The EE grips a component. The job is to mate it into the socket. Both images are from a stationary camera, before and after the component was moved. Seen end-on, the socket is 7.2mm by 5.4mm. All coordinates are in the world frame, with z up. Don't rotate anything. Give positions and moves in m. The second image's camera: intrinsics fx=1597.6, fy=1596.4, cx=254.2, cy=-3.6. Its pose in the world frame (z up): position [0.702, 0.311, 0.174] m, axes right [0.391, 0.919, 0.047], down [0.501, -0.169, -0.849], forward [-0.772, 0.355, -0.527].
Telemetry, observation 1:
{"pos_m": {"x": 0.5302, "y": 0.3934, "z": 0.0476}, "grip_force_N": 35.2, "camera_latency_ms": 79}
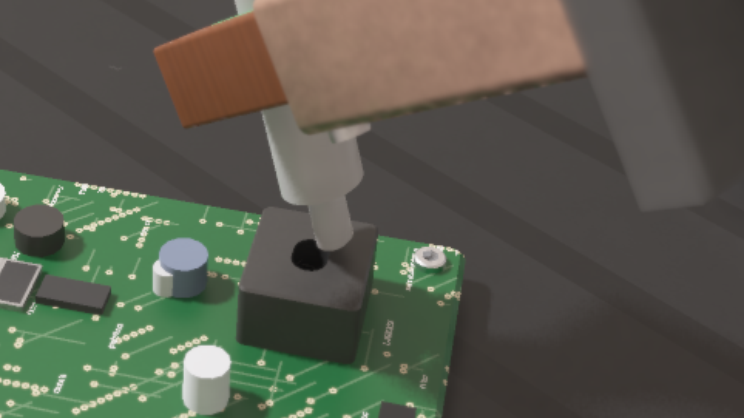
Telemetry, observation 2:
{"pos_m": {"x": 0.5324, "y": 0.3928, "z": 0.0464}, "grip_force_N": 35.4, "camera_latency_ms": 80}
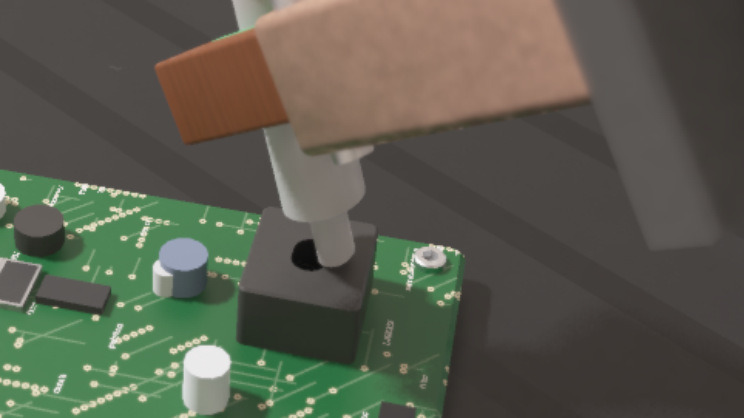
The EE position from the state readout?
{"x": 0.5324, "y": 0.3928, "z": 0.0464}
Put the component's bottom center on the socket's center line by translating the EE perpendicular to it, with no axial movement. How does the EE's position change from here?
{"x": -0.0025, "y": -0.0031, "z": 0.0000}
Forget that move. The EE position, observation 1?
{"x": 0.5302, "y": 0.3934, "z": 0.0476}
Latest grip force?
35.4 N
